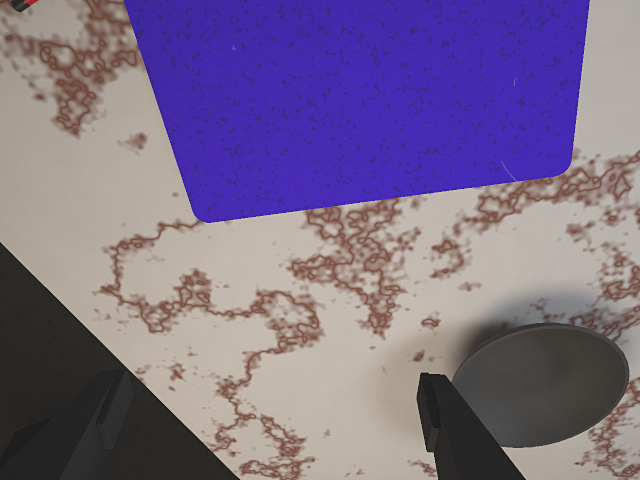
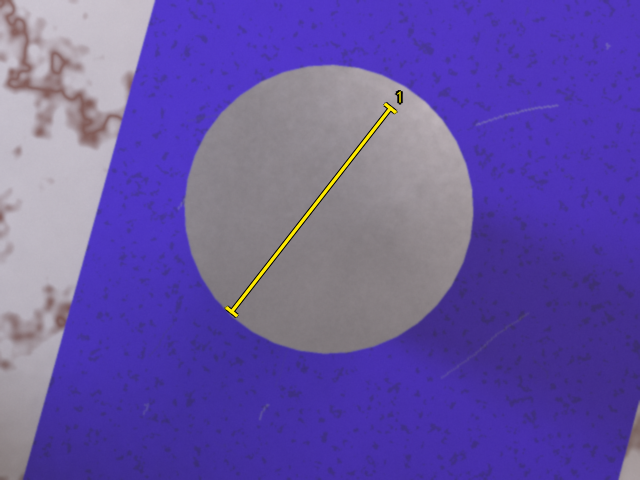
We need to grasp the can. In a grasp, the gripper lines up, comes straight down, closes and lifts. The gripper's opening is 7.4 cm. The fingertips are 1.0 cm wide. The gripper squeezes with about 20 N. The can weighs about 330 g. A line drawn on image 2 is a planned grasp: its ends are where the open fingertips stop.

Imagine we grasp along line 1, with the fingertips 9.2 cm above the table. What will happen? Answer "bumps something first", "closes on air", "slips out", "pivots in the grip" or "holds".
holds
